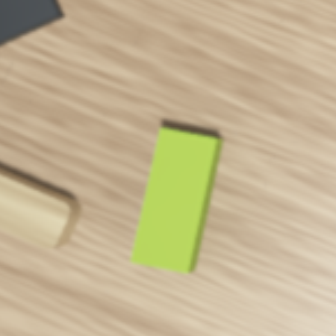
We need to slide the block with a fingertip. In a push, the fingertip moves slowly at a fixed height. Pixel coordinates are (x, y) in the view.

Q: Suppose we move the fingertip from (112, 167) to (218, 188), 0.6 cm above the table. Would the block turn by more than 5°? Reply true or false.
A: true
